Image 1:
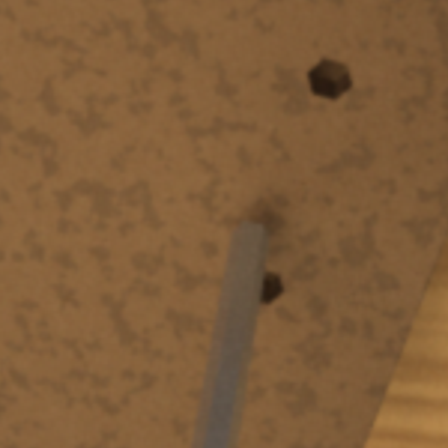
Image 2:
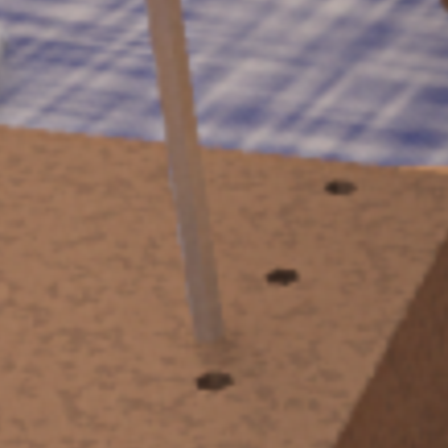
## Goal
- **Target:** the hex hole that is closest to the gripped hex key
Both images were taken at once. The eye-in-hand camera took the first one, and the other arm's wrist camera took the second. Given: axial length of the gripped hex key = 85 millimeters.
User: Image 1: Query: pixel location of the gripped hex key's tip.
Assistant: (251, 233)
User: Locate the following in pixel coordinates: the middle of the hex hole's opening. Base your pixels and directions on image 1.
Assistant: (263, 286)
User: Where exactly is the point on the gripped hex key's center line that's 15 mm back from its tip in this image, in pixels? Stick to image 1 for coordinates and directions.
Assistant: (234, 329)
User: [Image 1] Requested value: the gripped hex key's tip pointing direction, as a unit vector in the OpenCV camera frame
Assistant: [0.07, -0.60, 0.80]
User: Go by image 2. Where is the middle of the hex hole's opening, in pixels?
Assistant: (214, 381)
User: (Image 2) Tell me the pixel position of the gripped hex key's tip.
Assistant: (208, 334)
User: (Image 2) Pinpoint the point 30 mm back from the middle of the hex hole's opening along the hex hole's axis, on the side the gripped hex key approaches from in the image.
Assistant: (200, 152)
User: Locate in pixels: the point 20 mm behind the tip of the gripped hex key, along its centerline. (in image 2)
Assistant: (190, 201)
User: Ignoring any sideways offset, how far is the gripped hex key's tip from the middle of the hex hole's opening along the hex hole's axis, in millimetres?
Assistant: 2 mm
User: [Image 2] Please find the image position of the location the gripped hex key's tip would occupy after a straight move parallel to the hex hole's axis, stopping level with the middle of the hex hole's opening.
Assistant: (209, 347)
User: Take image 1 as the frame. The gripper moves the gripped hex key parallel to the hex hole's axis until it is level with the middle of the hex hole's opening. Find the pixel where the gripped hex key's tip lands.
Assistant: (252, 225)
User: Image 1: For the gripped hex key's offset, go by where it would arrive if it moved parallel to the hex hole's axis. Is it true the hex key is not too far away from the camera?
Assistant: Yes
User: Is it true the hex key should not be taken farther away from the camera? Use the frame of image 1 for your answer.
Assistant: No
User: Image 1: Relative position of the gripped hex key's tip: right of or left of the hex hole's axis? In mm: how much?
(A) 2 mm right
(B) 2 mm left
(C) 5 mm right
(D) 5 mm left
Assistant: B
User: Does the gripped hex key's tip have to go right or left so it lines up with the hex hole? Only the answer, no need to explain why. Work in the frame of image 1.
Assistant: right
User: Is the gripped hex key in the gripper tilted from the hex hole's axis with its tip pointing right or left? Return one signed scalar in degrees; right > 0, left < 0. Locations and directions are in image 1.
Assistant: 1
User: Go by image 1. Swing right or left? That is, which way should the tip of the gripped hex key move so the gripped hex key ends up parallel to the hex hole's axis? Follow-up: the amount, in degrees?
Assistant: 1 degree left
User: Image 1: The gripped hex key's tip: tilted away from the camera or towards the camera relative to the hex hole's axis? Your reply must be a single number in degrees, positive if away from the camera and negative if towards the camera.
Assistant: -10
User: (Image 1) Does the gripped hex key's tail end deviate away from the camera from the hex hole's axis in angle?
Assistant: yes
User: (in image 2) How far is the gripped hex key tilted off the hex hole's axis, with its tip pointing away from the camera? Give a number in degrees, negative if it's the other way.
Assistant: 9
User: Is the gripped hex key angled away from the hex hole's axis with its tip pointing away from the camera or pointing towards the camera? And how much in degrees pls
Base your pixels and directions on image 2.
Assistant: 9 degrees away
